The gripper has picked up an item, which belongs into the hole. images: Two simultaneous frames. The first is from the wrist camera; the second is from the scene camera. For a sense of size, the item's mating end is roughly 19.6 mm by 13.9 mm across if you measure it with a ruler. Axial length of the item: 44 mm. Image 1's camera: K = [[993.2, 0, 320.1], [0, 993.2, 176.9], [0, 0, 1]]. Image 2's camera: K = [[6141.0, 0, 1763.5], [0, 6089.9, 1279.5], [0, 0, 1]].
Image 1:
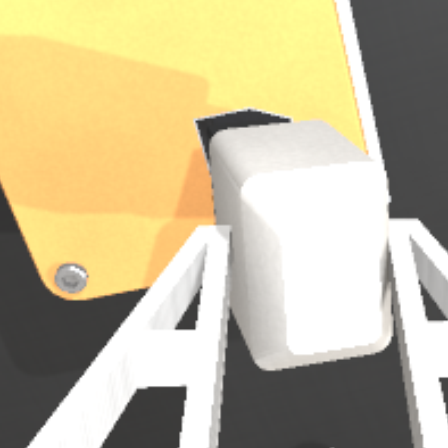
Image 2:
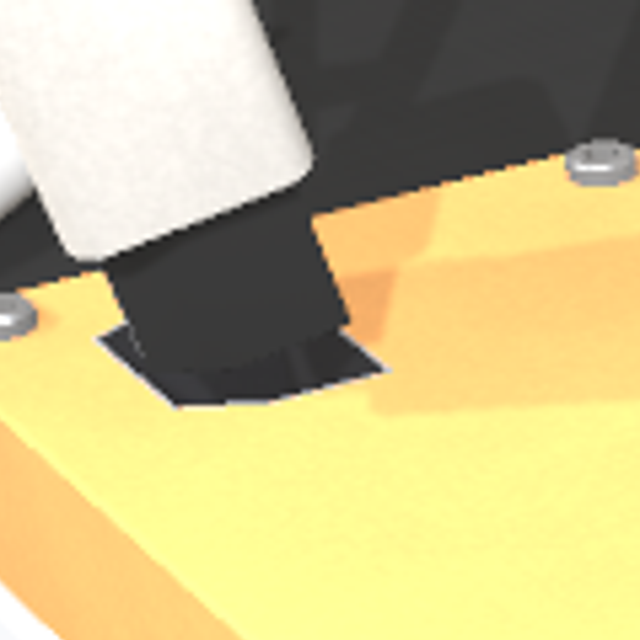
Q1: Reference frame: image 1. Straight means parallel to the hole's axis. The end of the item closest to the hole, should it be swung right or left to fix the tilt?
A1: It should be swung right.

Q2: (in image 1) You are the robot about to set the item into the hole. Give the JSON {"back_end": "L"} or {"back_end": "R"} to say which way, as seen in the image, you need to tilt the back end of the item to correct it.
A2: {"back_end": "L"}

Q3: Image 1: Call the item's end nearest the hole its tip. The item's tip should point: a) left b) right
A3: b

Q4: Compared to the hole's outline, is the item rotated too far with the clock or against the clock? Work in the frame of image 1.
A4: with

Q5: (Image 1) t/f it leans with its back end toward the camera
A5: true
